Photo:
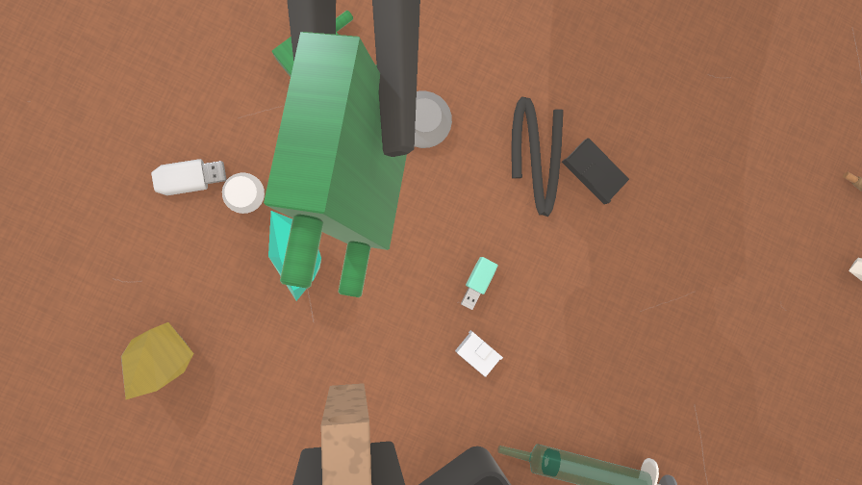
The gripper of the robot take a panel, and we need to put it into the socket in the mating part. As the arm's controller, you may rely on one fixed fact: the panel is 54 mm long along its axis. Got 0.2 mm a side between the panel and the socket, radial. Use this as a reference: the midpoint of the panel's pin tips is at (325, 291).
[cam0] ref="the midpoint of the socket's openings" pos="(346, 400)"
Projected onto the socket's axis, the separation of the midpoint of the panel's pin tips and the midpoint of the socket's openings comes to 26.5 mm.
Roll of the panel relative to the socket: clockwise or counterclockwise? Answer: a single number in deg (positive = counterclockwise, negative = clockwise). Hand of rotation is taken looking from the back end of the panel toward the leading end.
-18

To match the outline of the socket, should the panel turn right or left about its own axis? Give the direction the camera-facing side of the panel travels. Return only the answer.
Right

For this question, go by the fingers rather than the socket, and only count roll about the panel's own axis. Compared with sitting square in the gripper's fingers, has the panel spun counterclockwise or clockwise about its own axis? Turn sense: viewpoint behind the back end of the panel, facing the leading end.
Counterclockwise

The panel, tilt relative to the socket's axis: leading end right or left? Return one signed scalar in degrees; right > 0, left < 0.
-13

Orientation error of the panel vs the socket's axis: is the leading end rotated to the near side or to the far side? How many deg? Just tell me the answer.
0°

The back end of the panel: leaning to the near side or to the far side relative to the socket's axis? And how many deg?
0°

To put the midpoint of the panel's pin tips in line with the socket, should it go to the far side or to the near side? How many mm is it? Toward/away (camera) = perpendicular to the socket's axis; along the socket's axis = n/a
Near side, 3.6 mm
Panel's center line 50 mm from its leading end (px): (363, 103)
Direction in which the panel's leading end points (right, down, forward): [-0.17, 0.98, -0.12]
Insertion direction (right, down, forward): [0.04, 1.00, -0.08]
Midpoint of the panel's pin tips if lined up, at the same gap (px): (343, 291)
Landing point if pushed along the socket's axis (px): (328, 399)
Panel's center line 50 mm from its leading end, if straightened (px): (320, 97)
